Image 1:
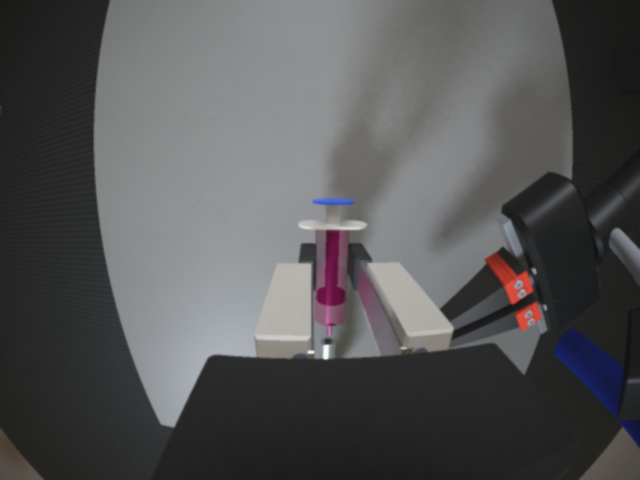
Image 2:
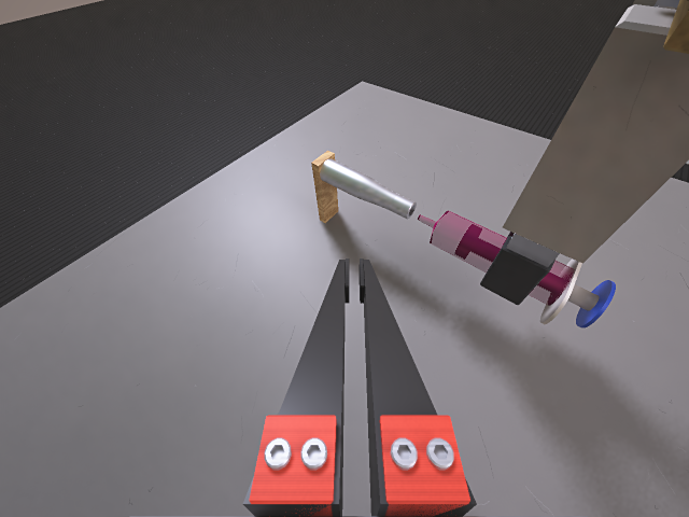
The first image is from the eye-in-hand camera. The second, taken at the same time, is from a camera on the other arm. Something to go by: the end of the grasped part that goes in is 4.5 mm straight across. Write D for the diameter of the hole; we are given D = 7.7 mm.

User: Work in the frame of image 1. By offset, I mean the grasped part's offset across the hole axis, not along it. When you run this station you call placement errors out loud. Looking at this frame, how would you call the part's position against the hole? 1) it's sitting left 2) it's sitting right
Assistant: 2
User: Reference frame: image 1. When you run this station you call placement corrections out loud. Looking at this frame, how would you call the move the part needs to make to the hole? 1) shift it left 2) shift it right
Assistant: 1
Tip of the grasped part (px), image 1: (329, 334)
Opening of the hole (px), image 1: (327, 341)
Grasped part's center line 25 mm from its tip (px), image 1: (330, 304)
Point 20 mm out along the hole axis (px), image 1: (328, 318)
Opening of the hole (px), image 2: (411, 210)
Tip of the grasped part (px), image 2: (418, 217)
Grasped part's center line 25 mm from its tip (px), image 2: (456, 235)
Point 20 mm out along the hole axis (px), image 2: (441, 225)
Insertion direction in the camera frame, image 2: [-0.79, -0.47, 0.38]
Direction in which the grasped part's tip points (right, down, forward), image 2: [-0.79, -0.48, 0.38]
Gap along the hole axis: 0.58 cm
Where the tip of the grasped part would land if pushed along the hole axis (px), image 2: (410, 213)
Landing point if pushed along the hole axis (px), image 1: (329, 340)
